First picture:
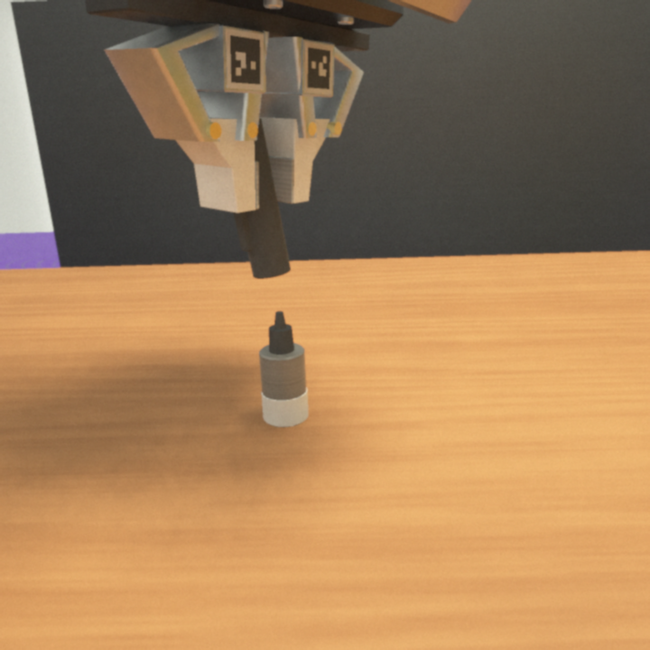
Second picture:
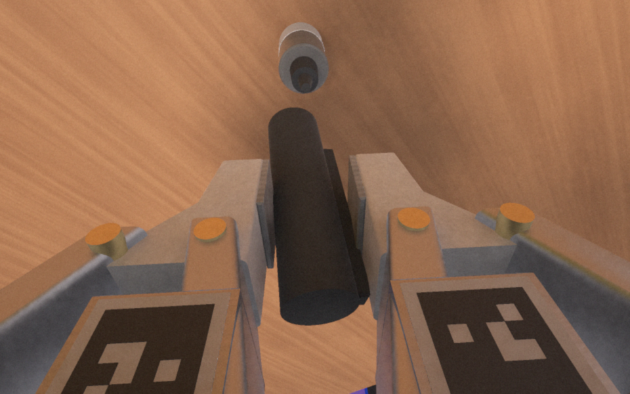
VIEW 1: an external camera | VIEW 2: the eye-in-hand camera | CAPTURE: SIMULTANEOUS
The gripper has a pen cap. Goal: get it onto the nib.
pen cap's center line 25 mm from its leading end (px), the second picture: (302, 193)
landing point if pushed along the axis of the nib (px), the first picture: (274, 305)
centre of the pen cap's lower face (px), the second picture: (292, 128)
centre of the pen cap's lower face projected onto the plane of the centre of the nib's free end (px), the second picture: (292, 108)
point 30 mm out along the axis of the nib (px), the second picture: (312, 140)
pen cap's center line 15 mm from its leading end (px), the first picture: (263, 232)
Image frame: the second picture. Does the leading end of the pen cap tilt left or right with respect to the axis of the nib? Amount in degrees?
3 degrees left
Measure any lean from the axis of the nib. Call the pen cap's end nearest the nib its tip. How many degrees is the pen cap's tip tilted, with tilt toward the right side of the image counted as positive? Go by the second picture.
-3°
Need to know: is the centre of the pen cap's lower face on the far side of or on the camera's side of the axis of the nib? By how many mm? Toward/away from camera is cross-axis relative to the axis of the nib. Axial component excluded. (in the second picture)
6.3 mm to the far side
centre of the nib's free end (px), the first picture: (279, 312)
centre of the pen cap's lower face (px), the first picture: (272, 273)
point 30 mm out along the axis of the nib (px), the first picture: (273, 227)
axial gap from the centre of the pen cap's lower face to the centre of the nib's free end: 12.2 mm
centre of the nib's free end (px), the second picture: (306, 87)
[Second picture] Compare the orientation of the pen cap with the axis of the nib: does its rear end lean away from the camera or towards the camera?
away
